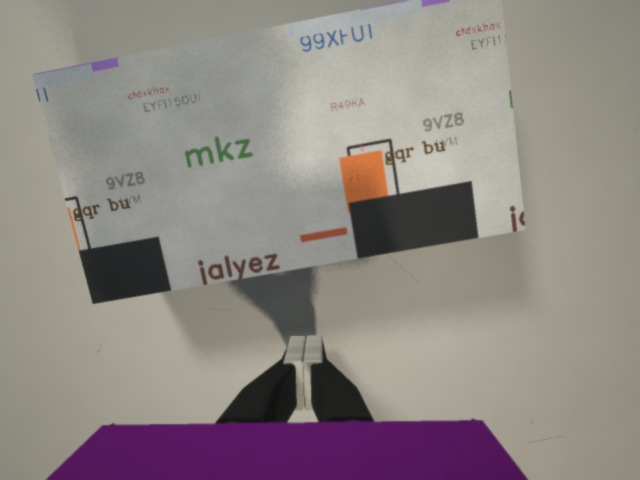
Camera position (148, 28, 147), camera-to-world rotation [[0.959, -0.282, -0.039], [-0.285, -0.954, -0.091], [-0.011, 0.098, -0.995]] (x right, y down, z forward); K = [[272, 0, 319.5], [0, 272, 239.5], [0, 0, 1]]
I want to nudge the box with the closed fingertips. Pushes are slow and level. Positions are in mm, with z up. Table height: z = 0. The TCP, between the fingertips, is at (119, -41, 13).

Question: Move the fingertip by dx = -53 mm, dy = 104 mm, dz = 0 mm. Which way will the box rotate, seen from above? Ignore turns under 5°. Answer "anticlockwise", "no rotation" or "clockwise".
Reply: clockwise
